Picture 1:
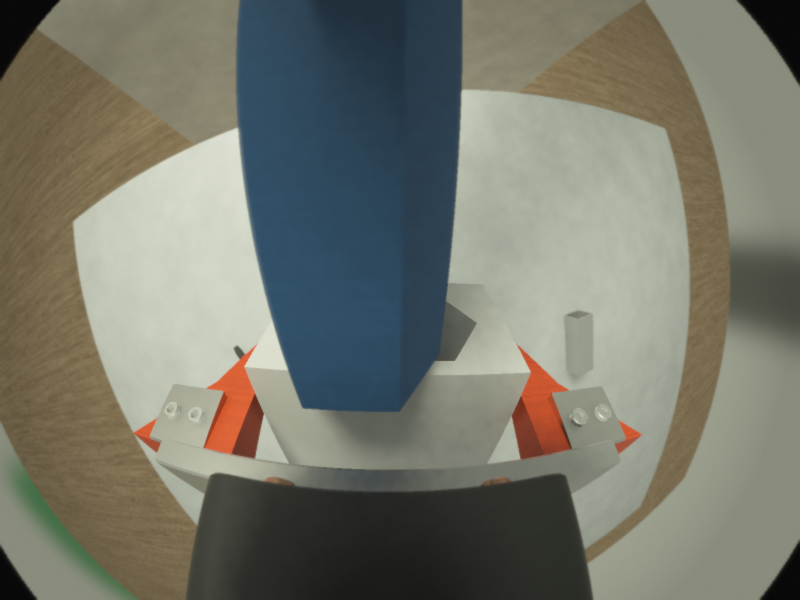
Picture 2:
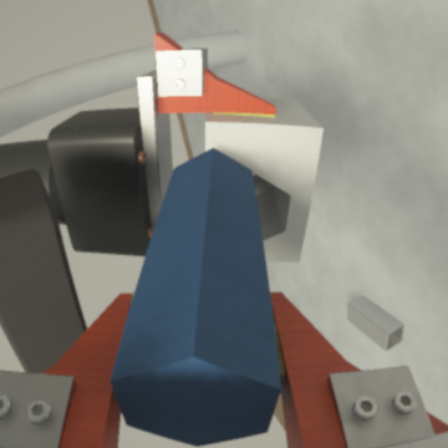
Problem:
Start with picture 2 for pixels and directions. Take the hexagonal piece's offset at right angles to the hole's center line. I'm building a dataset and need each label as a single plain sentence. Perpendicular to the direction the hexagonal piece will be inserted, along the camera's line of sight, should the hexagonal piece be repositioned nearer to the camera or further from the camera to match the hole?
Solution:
It should be repositioned further from the camera.
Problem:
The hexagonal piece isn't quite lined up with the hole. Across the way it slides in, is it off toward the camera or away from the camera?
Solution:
toward
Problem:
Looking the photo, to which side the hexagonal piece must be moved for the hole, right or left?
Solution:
Right
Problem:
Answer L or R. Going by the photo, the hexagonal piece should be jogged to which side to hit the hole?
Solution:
R
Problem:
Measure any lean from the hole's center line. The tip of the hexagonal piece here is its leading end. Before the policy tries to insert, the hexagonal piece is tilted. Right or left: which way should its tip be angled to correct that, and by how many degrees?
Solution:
Left, 2 degrees
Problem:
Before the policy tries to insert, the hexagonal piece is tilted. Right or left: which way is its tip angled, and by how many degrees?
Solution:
Right, 2 degrees
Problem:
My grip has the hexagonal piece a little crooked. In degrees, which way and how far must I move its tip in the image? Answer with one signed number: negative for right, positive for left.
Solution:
2°
